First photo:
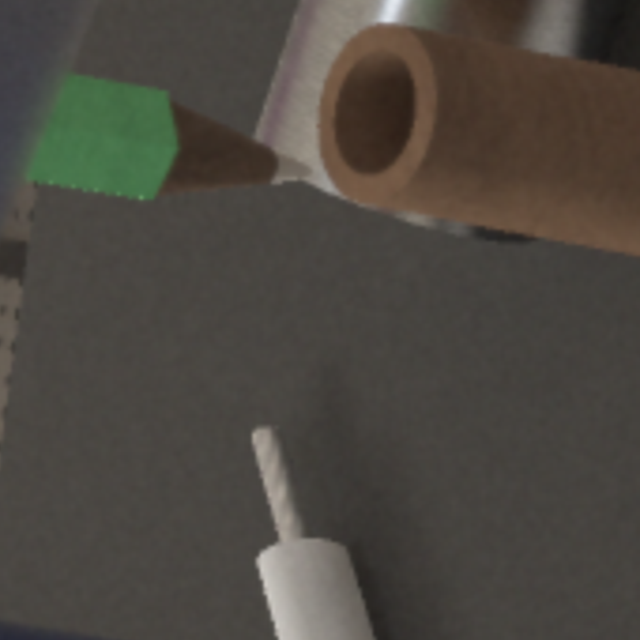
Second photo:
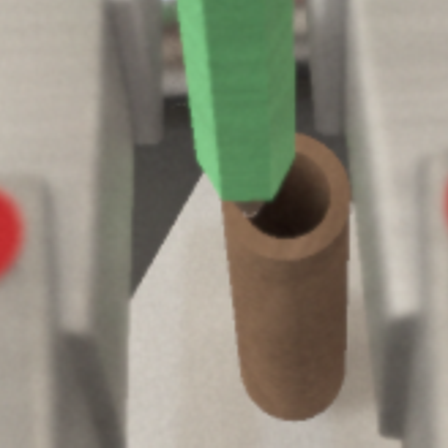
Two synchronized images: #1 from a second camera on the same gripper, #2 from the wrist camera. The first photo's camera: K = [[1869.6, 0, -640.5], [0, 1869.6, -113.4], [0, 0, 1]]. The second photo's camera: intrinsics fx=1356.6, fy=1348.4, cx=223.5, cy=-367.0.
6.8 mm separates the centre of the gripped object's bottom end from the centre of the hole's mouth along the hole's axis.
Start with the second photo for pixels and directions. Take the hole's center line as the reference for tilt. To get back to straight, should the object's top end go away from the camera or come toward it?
Away
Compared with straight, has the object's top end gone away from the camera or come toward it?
Toward
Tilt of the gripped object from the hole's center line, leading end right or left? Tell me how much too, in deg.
0 degrees
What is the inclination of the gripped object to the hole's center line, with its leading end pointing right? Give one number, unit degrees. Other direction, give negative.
0
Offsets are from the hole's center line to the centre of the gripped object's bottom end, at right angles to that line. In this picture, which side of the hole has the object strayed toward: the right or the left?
It has strayed toward the left.
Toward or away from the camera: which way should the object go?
Away from the camera
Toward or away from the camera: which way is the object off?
Toward the camera
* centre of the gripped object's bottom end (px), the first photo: x=307, y=172
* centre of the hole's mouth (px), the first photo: x=373, y=112
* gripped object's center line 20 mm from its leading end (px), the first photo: x=86, y=134
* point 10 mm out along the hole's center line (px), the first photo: x=264, y=91
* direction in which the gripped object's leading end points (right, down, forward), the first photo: [0.98, 0.18, 0.13]
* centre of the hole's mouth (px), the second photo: x=285, y=193
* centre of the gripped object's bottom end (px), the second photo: x=249, y=213
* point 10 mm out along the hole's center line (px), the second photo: x=283, y=154
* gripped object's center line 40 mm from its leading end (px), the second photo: x=238, y=45
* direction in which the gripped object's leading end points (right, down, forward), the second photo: [0.04, 0.70, 0.71]
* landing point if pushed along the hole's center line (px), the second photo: x=251, y=238
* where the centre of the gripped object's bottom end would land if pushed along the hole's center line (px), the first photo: x=383, y=186
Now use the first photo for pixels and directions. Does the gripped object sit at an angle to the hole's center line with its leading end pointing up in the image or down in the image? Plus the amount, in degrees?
up, 1 degree
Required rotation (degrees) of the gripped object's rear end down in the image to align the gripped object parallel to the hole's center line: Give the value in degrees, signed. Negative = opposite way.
-1
